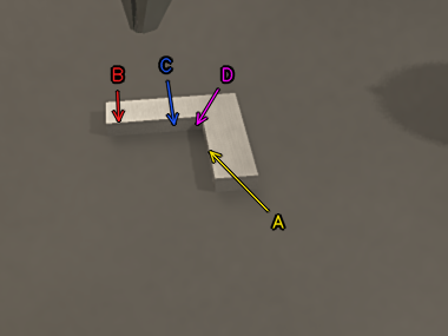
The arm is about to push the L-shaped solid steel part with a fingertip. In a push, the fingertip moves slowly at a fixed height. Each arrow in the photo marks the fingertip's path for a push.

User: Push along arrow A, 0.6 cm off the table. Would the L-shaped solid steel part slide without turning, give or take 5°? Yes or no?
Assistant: Yes
